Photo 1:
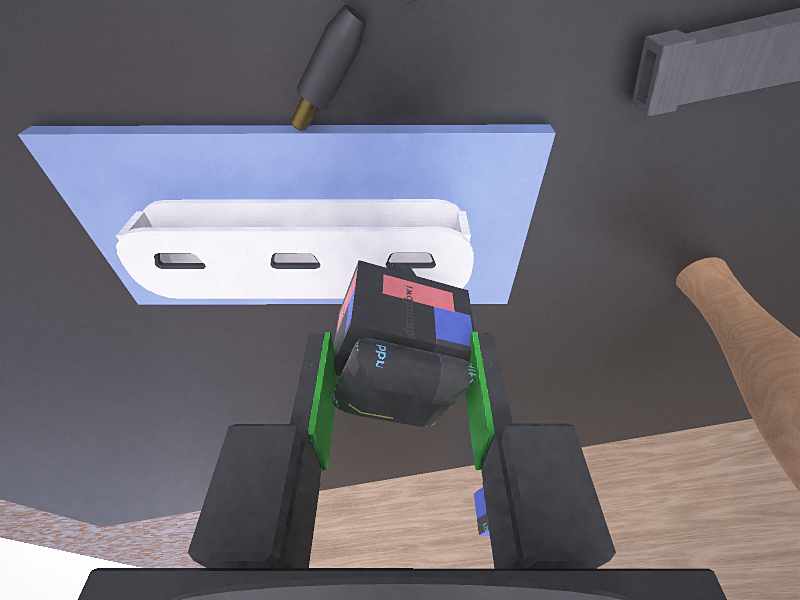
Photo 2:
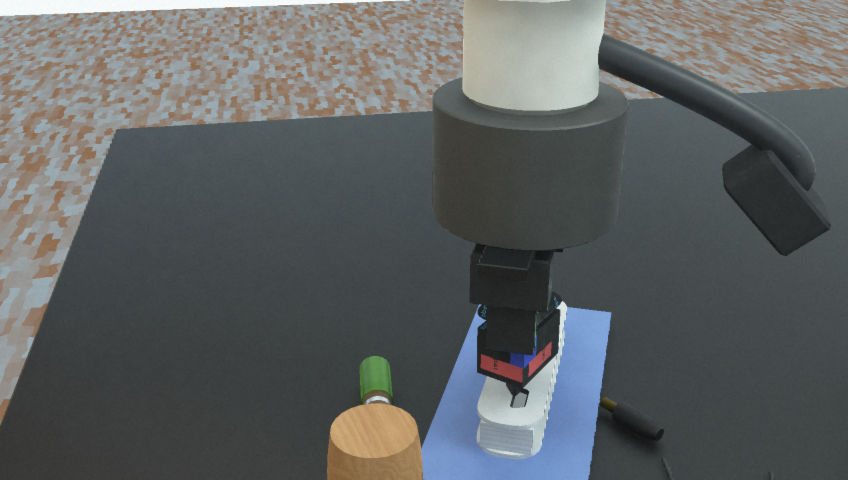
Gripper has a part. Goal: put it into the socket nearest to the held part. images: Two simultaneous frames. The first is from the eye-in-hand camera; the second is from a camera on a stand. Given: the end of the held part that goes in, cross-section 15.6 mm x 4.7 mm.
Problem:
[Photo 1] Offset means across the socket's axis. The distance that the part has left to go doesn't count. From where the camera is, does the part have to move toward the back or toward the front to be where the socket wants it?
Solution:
front
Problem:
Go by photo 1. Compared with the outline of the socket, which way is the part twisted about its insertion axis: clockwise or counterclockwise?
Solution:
It's twisted clockwise.
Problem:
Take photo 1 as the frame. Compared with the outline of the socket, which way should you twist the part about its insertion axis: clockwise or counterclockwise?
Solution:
Twist it counterclockwise.
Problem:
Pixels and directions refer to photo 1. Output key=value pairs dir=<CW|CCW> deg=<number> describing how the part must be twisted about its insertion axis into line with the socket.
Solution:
dir=CCW deg=20
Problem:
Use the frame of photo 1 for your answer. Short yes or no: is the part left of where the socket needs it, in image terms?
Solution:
Yes
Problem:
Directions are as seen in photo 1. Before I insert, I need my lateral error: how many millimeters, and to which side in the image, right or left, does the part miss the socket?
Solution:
3.2 mm, left
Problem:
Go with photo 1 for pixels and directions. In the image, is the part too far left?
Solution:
Yes
